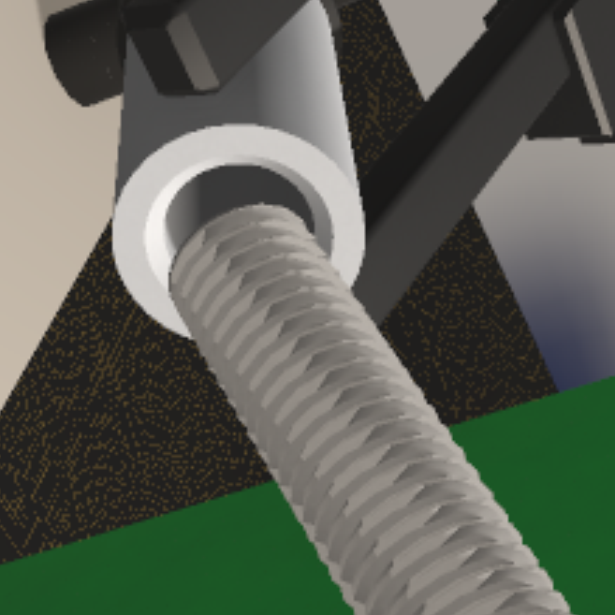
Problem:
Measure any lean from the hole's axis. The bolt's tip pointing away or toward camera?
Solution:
toward

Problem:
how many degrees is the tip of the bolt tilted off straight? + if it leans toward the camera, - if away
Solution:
+12°

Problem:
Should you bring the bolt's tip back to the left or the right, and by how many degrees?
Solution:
The right, 21°

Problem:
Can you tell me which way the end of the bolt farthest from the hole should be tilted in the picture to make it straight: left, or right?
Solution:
Left

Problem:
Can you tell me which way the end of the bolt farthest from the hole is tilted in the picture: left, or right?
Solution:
Right

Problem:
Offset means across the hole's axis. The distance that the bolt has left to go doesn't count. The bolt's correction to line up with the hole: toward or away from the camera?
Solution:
Away

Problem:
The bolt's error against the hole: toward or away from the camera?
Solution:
Toward

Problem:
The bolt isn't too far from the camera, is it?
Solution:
No, it isn't.
